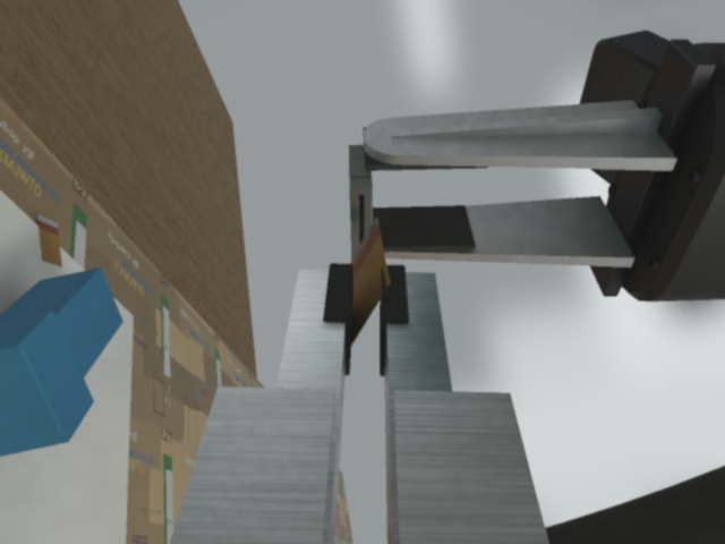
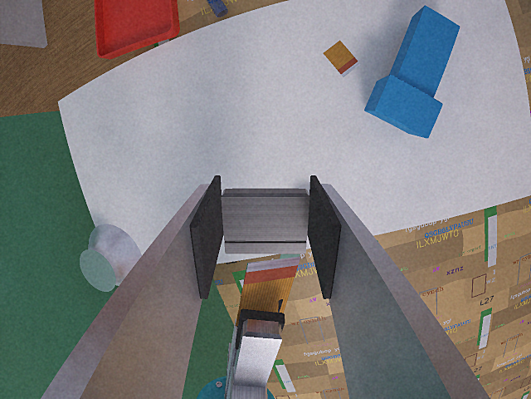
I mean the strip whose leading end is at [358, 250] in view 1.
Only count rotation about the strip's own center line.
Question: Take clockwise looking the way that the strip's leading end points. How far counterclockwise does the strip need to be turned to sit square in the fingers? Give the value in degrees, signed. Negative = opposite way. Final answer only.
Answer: 26
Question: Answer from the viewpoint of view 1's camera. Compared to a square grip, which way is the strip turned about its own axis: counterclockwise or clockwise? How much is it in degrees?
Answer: clockwise, 26 degrees
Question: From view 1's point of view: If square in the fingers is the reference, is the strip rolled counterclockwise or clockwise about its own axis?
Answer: clockwise
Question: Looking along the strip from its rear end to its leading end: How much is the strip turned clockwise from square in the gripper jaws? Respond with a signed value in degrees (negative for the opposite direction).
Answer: 26
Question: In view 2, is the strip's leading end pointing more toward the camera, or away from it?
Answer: toward
